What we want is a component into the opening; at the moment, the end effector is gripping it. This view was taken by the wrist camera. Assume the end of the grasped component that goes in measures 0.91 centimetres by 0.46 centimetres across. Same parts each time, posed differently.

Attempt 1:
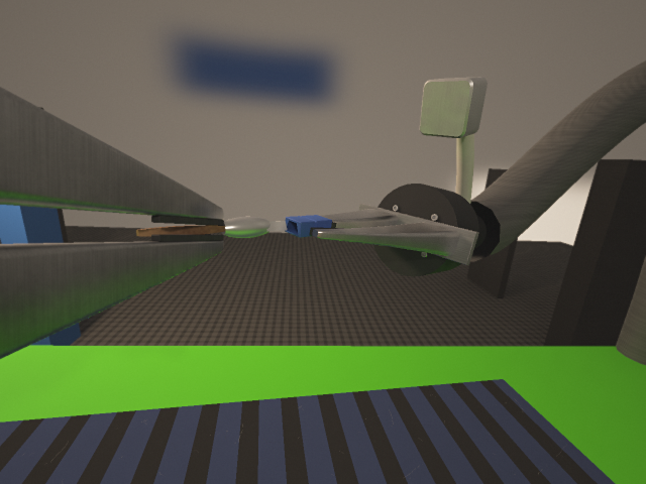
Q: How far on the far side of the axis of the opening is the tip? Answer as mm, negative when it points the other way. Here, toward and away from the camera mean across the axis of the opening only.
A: 3.3

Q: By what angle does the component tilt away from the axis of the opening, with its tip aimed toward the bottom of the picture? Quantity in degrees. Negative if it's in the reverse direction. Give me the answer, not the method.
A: 2

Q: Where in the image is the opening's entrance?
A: [292, 227]

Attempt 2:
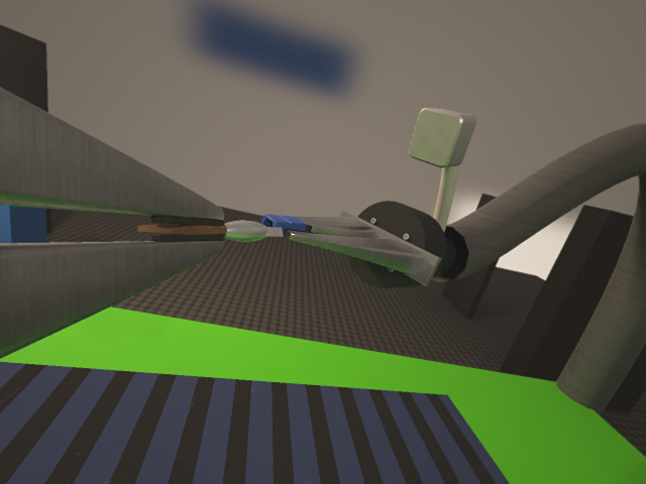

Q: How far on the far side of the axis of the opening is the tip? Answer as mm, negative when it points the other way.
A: -10.1

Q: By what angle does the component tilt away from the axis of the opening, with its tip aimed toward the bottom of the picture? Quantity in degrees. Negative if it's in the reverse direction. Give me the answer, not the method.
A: 0

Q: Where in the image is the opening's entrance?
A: [268, 224]

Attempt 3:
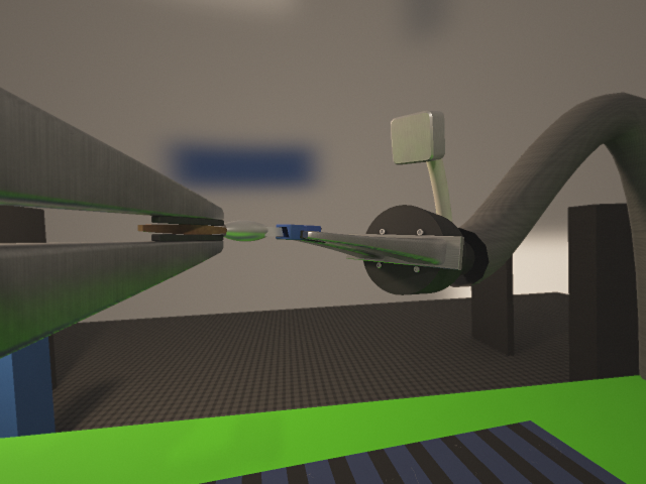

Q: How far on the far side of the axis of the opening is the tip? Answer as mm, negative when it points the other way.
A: 0.0

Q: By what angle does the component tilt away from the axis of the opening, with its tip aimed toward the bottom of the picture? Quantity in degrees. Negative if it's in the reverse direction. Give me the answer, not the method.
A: 0

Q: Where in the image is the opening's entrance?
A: [282, 231]

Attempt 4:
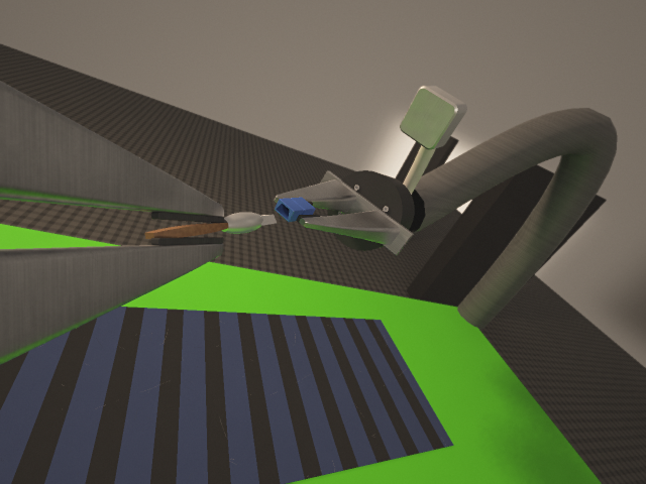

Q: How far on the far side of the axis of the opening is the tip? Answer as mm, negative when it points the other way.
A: -2.6

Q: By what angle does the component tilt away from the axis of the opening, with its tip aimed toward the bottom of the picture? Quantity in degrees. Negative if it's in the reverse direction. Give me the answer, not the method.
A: 0

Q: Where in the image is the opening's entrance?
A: [283, 210]

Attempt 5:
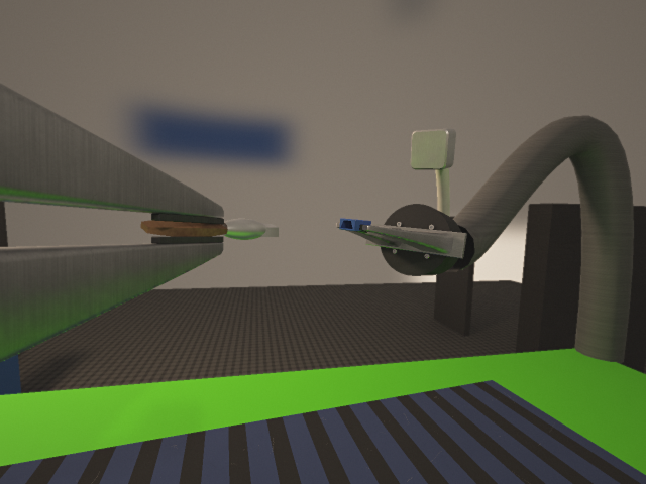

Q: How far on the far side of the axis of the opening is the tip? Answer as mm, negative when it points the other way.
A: 0.2

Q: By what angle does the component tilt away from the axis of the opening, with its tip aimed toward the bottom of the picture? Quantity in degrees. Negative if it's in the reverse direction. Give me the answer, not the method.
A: 0

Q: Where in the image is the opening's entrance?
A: [347, 224]

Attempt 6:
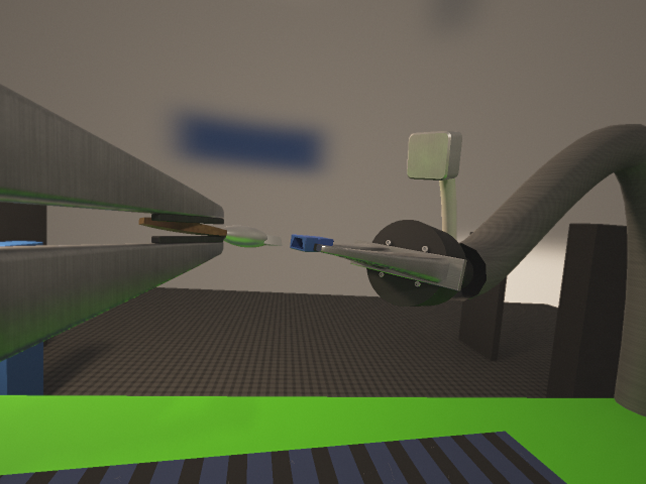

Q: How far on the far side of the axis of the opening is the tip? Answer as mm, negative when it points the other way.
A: 0.4

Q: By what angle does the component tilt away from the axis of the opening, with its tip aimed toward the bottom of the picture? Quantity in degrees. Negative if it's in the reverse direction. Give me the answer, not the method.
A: 4

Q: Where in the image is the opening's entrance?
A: [297, 242]

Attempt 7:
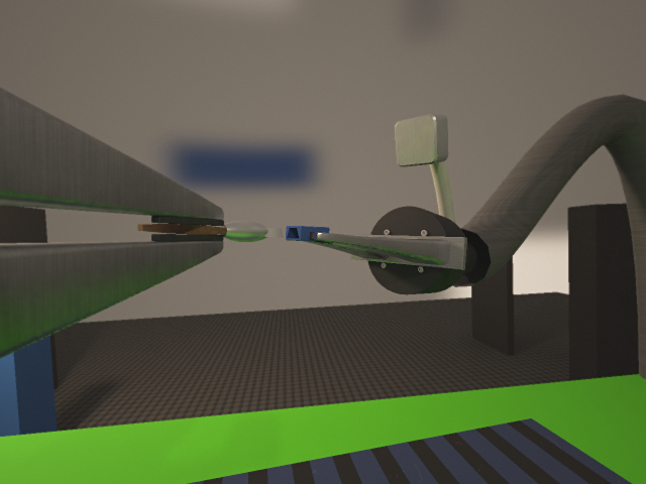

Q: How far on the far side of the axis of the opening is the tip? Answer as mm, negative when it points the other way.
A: -0.1

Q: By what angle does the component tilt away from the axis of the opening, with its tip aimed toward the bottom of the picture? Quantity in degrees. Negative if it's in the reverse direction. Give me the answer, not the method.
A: 1

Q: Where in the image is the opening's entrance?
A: [292, 233]

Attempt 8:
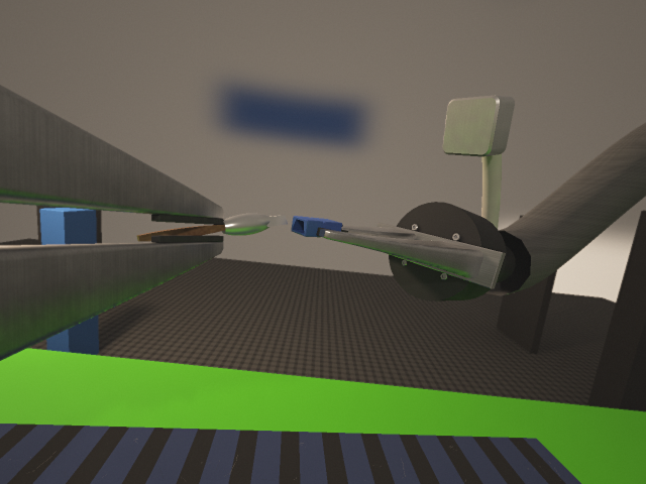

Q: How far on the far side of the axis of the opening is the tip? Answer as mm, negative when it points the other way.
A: 11.4

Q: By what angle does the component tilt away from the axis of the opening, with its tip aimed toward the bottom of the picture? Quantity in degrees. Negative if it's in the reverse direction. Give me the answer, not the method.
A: -11

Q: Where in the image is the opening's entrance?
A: [298, 225]
